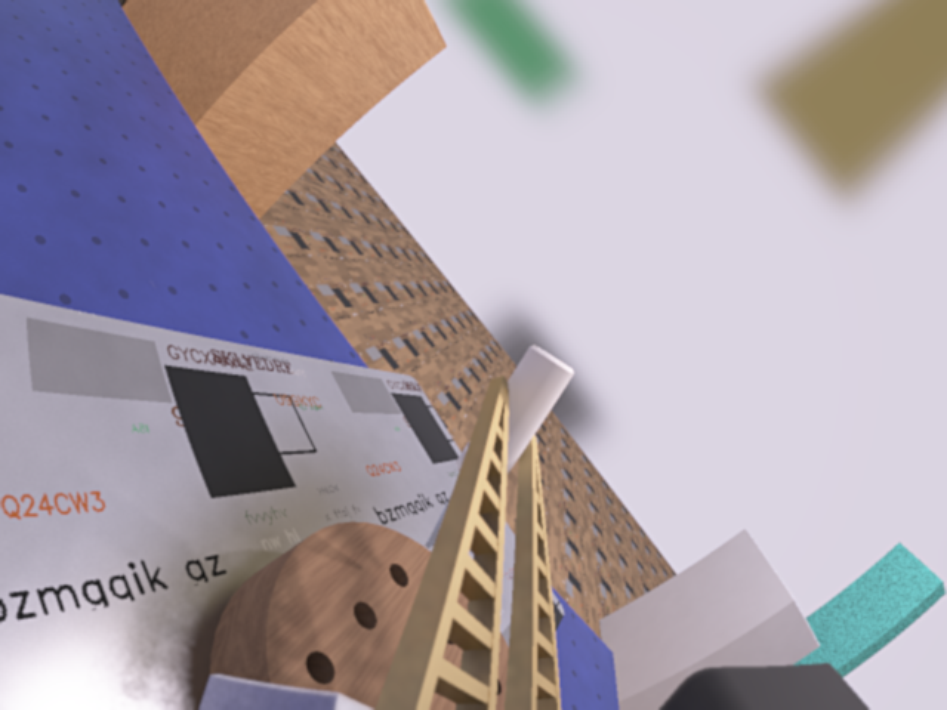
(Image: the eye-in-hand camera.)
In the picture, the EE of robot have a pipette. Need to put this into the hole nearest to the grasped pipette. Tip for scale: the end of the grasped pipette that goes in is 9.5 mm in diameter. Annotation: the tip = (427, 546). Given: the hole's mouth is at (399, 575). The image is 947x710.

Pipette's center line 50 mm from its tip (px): (506, 431)
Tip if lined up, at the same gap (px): (437, 552)
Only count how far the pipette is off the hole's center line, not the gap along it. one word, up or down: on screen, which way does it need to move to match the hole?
down
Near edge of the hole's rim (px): (392, 579)
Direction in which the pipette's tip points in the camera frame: [-0.53, 0.84, 0.10]
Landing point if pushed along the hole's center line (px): (388, 569)
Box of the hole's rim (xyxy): [389, 563, 408, 587]
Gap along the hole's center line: 19.5 mm
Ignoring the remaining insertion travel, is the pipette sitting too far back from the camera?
No.
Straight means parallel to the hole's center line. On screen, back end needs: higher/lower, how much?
Lower, 20.8°
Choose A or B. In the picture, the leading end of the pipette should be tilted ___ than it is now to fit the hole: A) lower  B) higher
B
